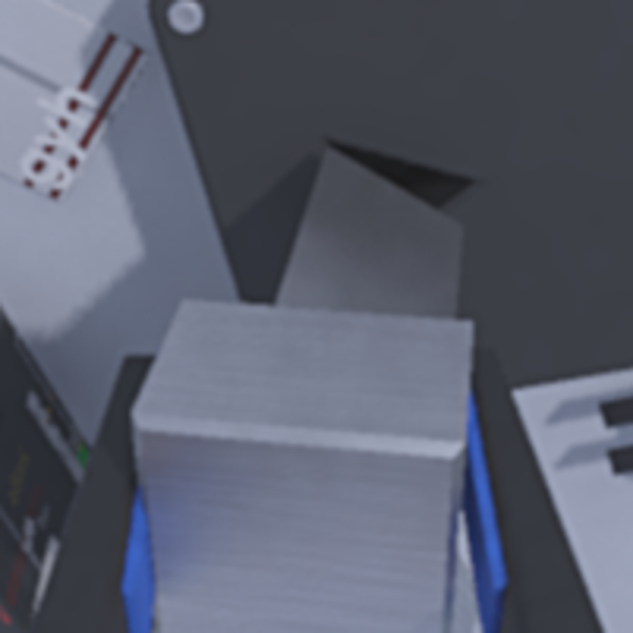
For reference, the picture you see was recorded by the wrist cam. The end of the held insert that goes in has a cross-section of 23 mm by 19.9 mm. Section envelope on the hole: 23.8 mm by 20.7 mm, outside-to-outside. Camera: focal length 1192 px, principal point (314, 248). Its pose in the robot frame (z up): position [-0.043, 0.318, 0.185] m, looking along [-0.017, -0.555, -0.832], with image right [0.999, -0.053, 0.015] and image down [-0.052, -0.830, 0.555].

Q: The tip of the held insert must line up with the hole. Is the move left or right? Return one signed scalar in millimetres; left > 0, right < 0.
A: -2
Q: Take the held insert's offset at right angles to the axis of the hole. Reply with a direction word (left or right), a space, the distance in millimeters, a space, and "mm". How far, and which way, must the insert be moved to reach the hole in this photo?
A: right 2 mm
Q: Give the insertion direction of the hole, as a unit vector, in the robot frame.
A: [0.00, 0.00, -1.00]
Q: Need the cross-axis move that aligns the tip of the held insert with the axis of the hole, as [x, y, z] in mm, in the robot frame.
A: [2.5, -0.8, 0.0]
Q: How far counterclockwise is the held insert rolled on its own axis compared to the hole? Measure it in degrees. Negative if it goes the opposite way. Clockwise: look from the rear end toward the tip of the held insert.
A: -12
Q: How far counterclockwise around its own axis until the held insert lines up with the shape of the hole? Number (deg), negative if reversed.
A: 12
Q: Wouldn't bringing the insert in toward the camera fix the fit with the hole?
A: No
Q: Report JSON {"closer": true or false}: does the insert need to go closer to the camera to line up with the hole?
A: {"closer": false}
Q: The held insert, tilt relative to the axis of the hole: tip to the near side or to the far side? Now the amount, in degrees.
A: Far side, 5°
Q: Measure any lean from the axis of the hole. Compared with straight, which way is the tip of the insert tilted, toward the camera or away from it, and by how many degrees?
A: Away from the camera, 5°
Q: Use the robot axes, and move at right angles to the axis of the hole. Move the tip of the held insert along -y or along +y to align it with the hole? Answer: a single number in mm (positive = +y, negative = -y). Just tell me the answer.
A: -1
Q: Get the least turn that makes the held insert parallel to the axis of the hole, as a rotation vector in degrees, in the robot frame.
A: [4, 9, 0]
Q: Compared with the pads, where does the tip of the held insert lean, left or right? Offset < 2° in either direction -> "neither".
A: Right
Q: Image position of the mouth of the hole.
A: (388, 202)
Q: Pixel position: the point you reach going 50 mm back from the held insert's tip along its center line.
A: (325, 429)
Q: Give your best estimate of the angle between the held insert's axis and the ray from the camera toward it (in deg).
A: 29°
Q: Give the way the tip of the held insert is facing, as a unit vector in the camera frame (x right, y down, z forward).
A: [0.15, -0.50, 0.85]
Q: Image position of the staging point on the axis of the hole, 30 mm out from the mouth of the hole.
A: (403, 321)
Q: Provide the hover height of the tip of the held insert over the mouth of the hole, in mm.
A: 5 mm
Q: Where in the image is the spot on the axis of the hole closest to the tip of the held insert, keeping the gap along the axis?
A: (390, 219)
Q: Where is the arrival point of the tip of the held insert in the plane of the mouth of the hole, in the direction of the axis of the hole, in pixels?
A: (371, 198)
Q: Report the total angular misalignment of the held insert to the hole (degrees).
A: 10°
